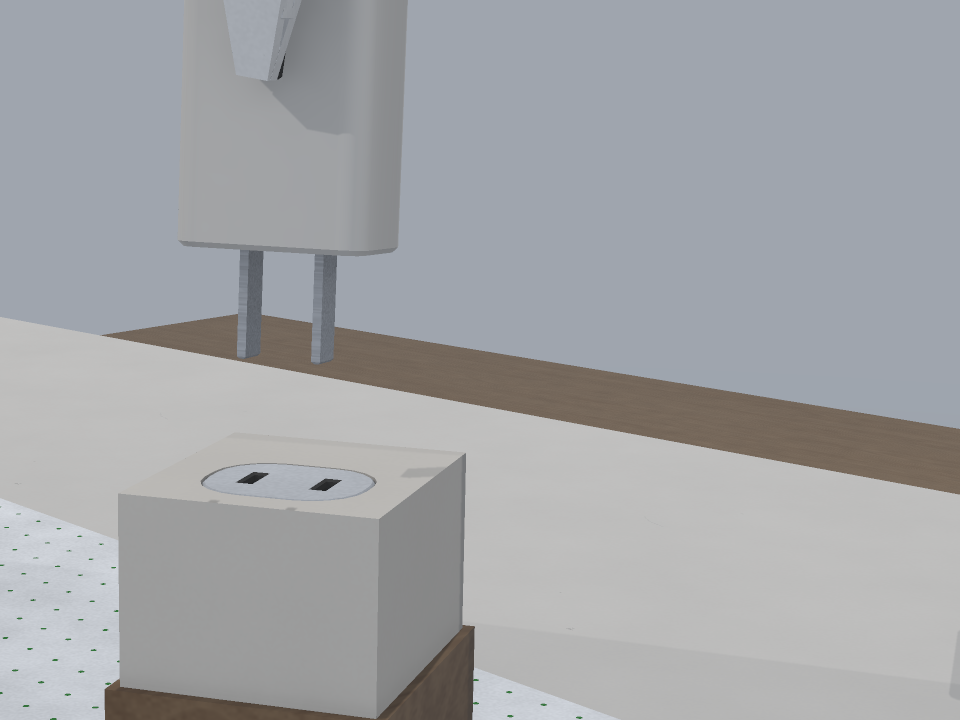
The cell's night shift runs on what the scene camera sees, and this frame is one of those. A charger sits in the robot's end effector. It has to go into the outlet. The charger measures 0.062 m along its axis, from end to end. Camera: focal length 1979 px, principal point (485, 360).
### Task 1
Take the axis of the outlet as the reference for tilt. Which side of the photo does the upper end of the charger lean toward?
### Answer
The right.
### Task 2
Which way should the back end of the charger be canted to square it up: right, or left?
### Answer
It should be canted left.
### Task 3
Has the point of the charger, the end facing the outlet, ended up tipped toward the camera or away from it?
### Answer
Toward the camera
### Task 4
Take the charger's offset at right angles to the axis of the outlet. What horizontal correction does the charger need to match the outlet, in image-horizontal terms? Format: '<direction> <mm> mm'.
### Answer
right 0.7 mm
